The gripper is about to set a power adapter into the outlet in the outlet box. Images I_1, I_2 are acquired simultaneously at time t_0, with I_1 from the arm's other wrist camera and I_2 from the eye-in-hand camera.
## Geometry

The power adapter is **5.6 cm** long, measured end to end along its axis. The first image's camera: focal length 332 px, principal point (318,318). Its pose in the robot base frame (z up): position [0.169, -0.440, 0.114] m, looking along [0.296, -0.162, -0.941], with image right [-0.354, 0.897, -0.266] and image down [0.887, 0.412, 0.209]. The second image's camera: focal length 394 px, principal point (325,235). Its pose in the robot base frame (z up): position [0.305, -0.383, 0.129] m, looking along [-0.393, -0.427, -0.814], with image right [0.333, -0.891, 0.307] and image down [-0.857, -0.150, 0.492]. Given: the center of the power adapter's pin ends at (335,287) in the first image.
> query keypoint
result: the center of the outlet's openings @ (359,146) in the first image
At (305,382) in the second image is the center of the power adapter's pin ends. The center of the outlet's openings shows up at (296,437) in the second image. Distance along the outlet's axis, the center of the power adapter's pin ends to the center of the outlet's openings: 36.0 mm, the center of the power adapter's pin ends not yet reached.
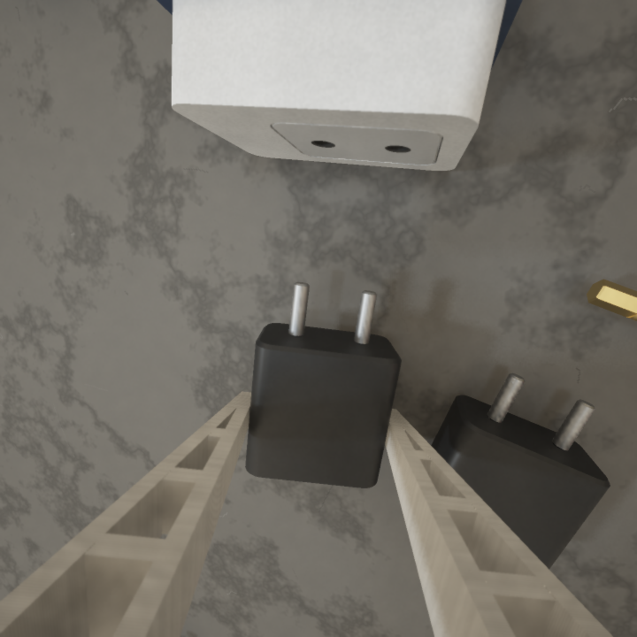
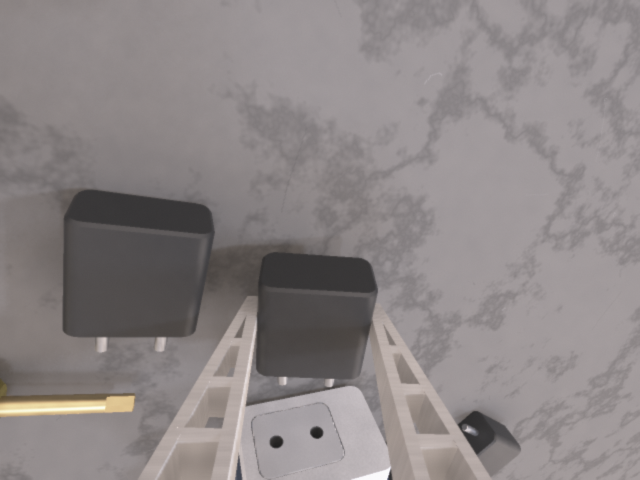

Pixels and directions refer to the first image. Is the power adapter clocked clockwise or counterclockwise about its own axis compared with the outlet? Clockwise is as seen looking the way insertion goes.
Clockwise

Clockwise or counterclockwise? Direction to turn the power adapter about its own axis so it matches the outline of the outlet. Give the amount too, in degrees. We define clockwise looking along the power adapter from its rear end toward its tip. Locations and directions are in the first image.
Counterclockwise, 15.5°

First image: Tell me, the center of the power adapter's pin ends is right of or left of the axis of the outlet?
Left

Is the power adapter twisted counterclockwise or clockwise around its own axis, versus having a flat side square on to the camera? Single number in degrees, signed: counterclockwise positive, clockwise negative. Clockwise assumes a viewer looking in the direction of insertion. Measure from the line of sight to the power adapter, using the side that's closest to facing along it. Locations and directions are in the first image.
-4.2

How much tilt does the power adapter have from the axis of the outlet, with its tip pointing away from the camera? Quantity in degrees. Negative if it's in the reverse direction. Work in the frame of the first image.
0.0
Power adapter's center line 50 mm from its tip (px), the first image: (314,443)
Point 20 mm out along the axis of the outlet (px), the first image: (347,228)
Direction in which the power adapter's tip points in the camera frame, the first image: [0.13, -0.96, -0.25]
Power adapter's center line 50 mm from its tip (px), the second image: (317,284)
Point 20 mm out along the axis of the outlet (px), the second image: (300,408)
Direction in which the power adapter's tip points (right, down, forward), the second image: [-0.11, 0.87, 0.48]
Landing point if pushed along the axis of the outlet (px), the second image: (298,436)
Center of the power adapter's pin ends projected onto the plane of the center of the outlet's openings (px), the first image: (355,146)

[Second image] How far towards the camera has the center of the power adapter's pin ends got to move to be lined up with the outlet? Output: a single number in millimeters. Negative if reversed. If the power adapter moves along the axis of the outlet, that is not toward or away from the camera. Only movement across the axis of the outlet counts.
0.2
